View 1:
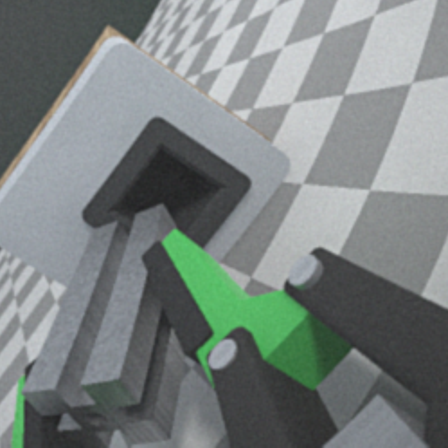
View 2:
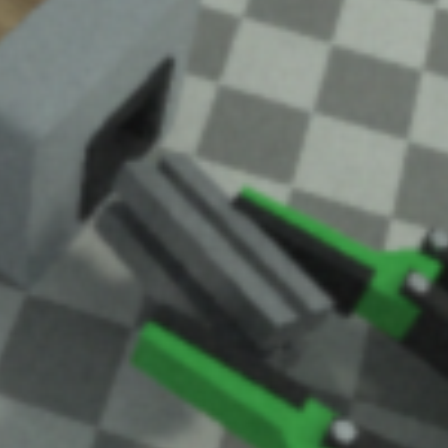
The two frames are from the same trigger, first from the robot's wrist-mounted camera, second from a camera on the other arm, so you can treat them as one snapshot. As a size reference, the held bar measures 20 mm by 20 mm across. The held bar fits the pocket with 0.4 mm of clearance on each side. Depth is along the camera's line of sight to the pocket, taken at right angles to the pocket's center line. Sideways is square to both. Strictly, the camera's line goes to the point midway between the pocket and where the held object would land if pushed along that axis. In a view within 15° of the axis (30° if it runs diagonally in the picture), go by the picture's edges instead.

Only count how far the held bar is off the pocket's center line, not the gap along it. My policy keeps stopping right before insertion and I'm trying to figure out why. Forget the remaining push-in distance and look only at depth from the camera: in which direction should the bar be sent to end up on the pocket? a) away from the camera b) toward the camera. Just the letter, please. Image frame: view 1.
b
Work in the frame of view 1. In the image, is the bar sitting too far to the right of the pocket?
No
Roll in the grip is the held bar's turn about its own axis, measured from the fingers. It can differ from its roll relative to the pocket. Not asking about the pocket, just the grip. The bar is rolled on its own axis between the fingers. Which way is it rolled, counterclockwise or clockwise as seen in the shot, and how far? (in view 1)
Clockwise, 19°
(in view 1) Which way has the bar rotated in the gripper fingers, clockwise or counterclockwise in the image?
Clockwise
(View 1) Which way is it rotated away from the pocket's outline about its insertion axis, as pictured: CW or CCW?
CW
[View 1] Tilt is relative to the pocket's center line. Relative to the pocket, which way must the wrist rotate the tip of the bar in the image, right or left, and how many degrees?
Left, 18 degrees
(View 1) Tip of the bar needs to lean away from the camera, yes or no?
Yes
